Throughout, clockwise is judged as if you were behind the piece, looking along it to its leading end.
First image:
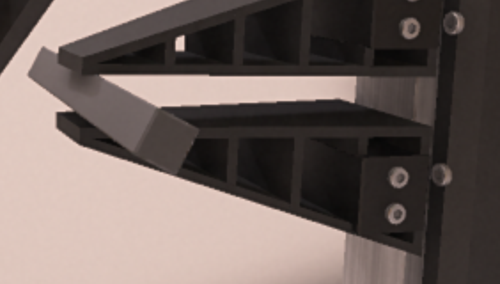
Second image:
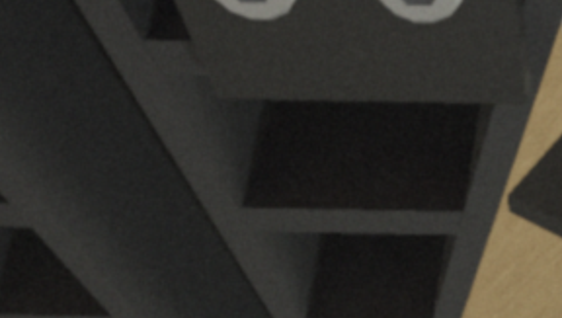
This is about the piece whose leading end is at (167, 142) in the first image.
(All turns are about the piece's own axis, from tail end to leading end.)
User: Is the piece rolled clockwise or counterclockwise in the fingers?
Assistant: counterclockwise
